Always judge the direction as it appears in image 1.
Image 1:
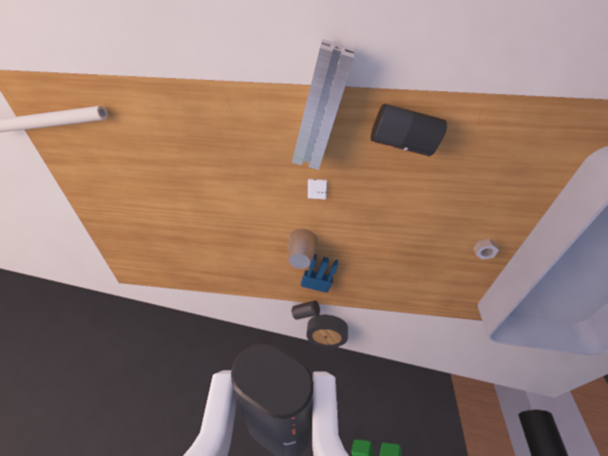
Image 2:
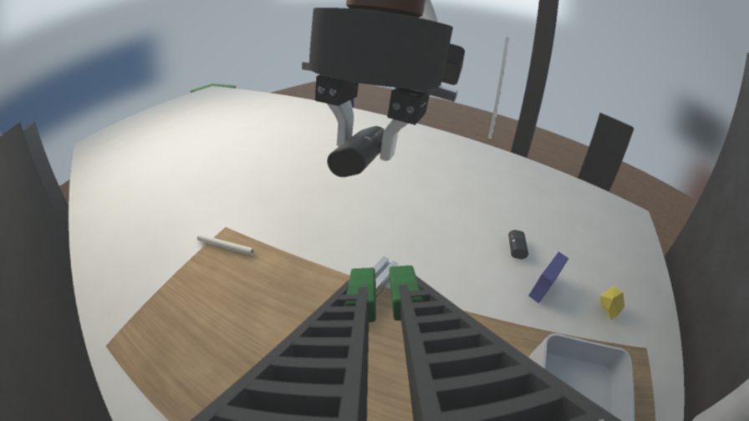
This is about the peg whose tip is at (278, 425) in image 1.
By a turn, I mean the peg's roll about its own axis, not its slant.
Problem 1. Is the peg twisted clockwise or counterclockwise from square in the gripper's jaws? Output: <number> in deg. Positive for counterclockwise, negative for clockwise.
-30.7
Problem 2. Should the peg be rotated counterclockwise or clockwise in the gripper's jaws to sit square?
counterclockwise
